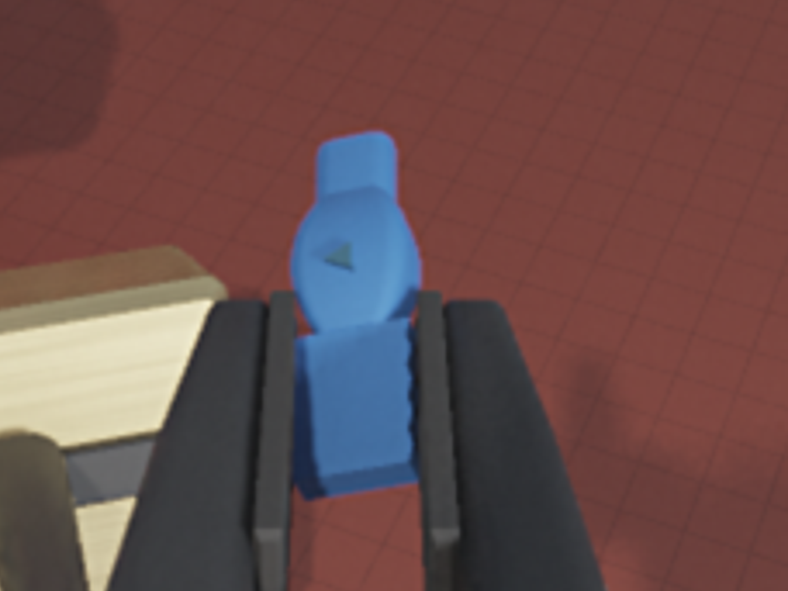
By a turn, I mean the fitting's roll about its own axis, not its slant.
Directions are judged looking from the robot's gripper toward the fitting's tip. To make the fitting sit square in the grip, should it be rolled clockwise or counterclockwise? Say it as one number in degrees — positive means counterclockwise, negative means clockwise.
-17
